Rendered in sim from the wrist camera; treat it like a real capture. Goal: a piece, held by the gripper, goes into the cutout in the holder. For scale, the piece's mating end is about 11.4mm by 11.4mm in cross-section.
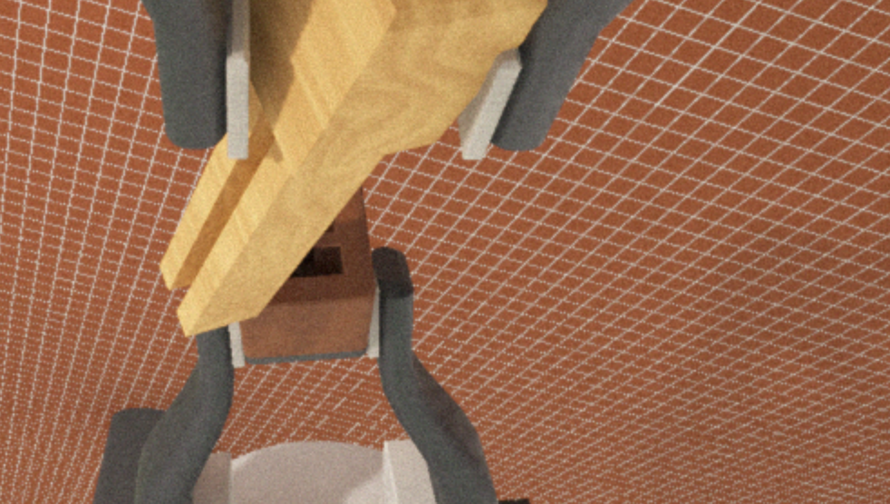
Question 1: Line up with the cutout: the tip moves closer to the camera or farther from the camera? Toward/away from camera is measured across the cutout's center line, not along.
Farther

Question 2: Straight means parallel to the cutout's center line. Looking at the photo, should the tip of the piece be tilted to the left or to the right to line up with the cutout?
To the right.

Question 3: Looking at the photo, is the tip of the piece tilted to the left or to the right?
To the left.

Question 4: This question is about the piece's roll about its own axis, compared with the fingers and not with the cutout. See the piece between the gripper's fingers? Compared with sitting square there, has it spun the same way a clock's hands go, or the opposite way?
It has spun the opposite way to a clock's hands, by 22°.

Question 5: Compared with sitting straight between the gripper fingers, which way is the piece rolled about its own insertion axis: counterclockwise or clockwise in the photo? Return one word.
counterclockwise

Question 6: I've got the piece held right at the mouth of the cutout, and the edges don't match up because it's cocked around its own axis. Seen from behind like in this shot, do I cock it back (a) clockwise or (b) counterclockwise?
a

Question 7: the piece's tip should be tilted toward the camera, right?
yes

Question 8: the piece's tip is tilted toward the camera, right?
no

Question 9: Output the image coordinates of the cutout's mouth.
(300, 240)

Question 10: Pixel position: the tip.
(207, 292)

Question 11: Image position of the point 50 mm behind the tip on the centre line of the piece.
(318, 113)

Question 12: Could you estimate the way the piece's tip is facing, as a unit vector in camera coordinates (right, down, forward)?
[-0.26, 0.44, 0.86]

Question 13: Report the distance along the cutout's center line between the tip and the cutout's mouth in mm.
3 mm

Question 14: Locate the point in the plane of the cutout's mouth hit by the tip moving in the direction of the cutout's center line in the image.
(209, 301)

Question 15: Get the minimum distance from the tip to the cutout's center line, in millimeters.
17 mm
